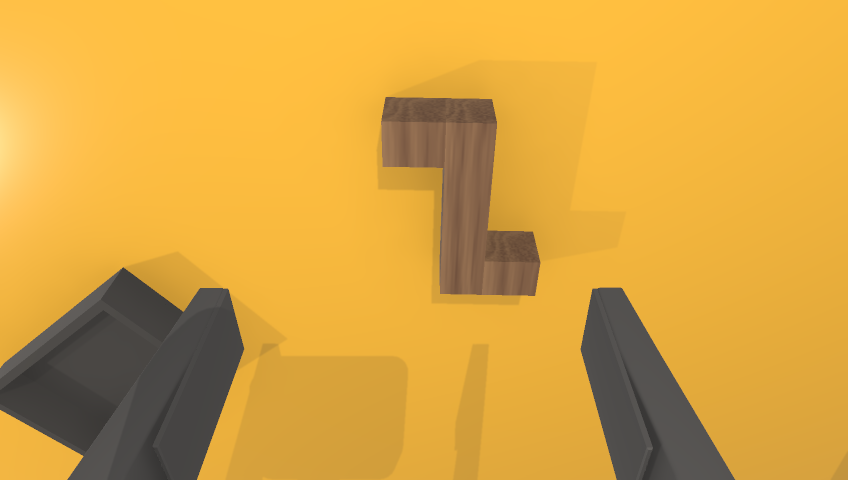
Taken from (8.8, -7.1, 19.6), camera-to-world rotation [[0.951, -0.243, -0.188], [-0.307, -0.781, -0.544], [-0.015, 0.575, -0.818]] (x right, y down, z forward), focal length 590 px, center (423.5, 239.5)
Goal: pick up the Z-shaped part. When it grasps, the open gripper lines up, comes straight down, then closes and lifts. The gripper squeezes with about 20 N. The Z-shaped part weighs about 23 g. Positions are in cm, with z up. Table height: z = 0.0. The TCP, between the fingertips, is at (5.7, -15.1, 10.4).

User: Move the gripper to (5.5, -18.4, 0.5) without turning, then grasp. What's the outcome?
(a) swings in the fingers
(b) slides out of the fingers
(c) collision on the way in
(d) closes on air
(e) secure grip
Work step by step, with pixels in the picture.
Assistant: Open fingertips: (344, 203) and (539, 202)
Their height above the table: 0.5 cm
Way in: clear.
The fingers overlap it by 1.6 cm from their tips.
Width at the pads: 1.6 cm
Once gripped, the pads press on it head-on.
Weight: about 23 g
Center of mass: (464, 201), 0.4 cm horizontally from the middle of where it's gripped
The pads can hold that.
Answer: e
